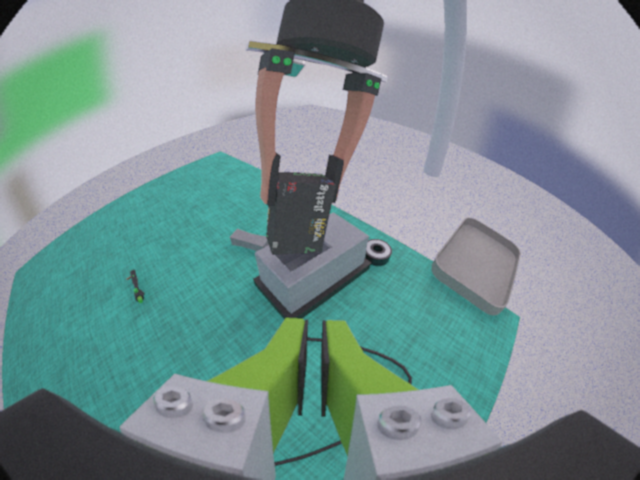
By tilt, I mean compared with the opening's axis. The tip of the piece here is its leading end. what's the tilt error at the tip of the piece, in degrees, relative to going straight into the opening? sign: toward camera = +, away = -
+10°
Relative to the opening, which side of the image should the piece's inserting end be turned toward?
Right
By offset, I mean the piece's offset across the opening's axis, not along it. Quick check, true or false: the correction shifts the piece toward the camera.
False
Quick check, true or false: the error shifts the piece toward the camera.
True
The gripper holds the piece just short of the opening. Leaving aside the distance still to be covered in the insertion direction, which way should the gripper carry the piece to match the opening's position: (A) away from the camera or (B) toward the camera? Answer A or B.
A
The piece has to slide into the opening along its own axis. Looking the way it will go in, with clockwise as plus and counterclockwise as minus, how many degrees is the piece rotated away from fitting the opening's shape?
+22°
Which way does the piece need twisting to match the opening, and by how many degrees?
Counterclockwise, 22°
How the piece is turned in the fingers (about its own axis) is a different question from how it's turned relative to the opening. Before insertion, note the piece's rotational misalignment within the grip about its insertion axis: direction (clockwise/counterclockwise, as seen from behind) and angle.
Clockwise, 6°
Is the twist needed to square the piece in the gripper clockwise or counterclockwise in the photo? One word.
counterclockwise
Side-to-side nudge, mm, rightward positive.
8 mm
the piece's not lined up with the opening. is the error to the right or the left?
to the left
